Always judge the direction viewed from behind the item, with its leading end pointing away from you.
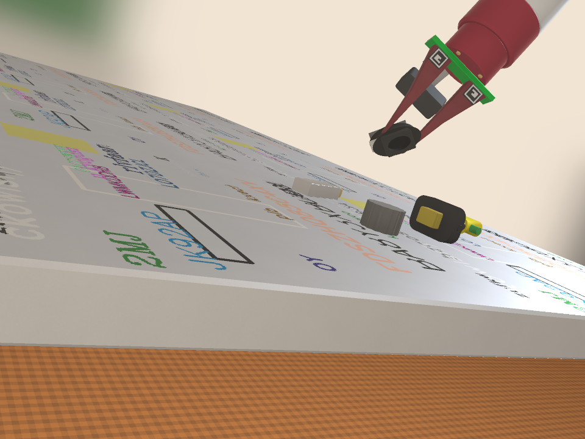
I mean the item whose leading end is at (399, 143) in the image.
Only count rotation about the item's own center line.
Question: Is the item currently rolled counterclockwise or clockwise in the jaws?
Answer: counterclockwise
